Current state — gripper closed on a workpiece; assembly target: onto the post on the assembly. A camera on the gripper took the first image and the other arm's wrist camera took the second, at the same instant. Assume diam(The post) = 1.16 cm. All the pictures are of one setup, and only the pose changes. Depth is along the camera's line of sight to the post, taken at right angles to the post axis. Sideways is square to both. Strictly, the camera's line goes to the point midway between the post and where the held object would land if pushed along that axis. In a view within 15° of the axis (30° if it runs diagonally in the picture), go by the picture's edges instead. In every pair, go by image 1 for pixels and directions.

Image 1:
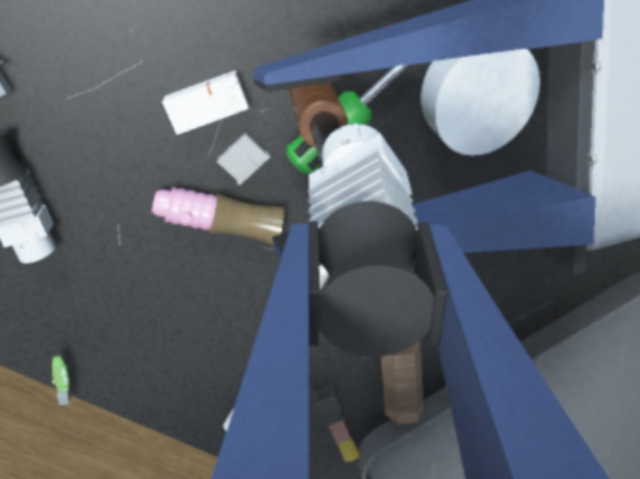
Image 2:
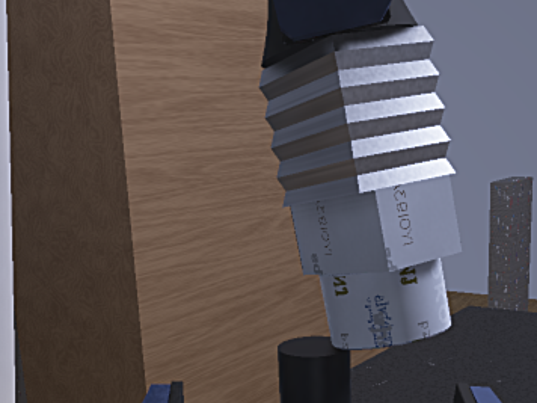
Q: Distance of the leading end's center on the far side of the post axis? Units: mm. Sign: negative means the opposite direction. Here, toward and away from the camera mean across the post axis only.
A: -10.7
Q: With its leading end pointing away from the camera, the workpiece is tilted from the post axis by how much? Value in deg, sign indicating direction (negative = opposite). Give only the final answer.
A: -6
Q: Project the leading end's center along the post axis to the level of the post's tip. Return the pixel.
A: (354, 151)
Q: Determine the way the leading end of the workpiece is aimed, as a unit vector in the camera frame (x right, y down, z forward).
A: [0.00, -0.50, 0.87]

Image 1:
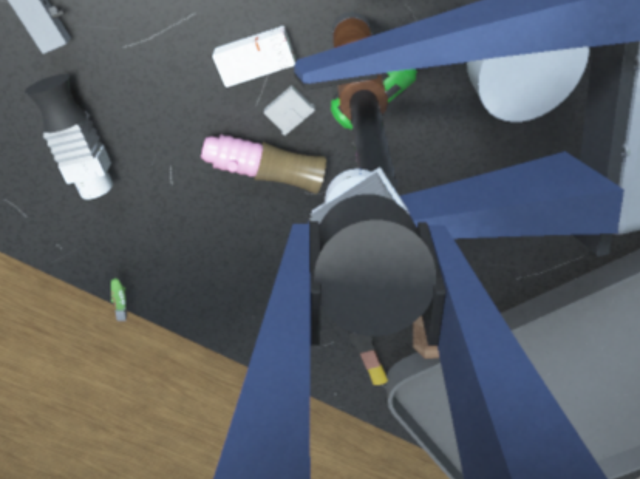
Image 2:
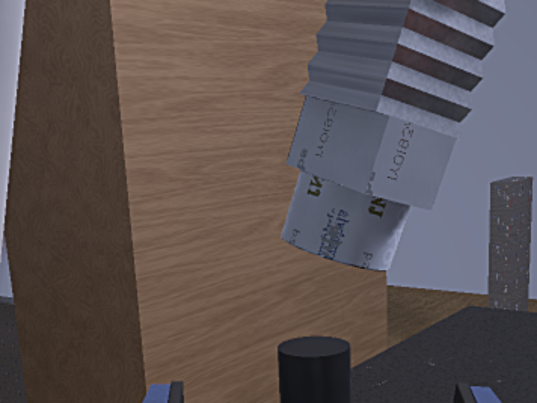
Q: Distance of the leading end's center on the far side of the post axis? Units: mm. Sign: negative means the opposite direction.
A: -5.1
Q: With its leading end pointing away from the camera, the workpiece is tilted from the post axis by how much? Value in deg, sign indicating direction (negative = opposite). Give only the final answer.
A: 19
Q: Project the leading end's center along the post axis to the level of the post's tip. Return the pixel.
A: (354, 177)
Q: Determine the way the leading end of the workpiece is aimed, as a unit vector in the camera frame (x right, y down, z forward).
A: [0.02, -0.19, 0.98]

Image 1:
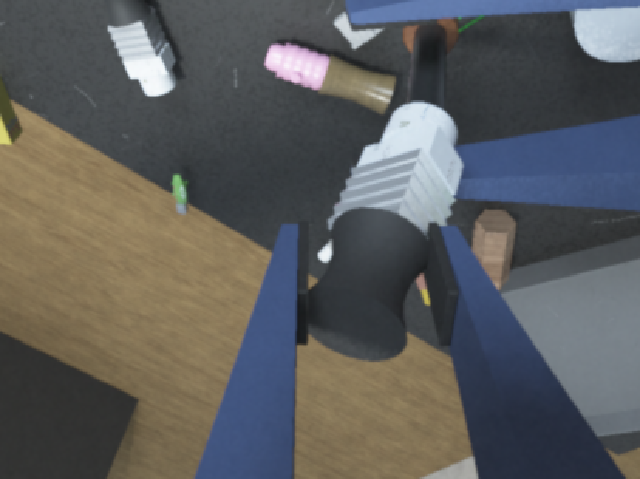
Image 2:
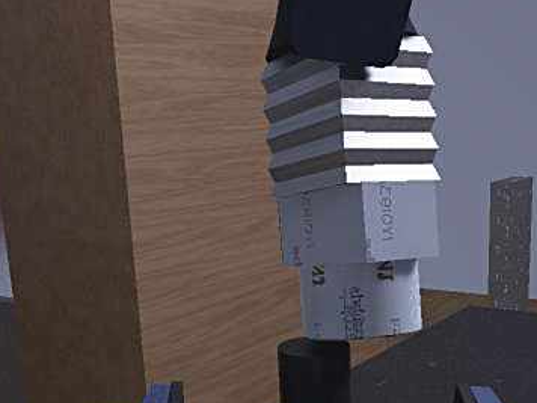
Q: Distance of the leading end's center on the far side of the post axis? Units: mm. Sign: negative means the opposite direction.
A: -7.7
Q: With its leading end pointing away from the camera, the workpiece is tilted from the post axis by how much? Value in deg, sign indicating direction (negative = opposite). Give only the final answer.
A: -2
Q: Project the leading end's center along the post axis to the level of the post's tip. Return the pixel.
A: (423, 126)
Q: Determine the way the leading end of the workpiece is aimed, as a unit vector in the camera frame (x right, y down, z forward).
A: [0.34, -0.64, 0.69]

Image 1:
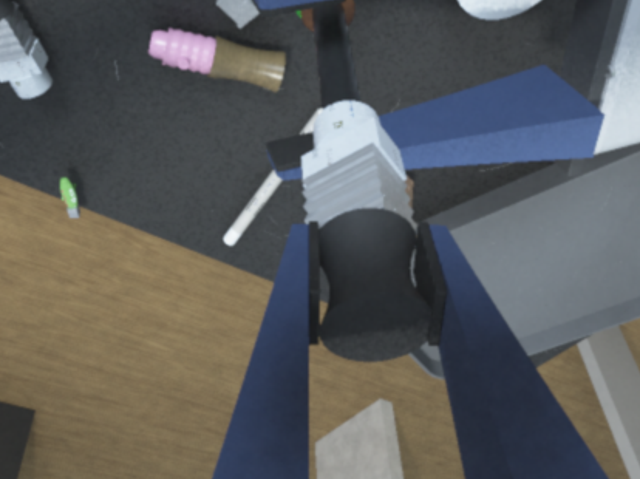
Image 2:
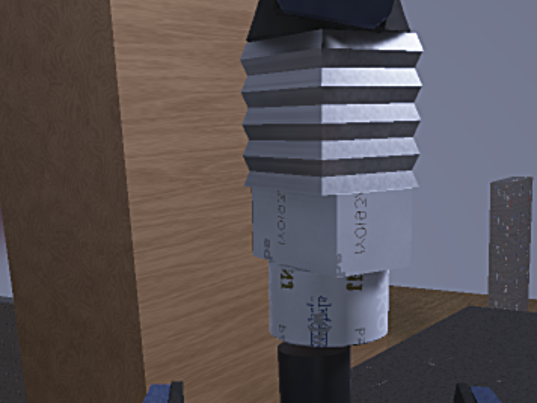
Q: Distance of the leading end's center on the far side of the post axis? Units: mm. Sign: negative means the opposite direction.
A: -2.3
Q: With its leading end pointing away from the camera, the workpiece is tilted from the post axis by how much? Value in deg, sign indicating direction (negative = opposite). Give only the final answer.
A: 2
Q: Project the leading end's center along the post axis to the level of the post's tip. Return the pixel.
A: (345, 122)
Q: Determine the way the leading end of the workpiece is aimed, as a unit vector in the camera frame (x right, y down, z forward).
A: [-0.05, -0.66, 0.75]
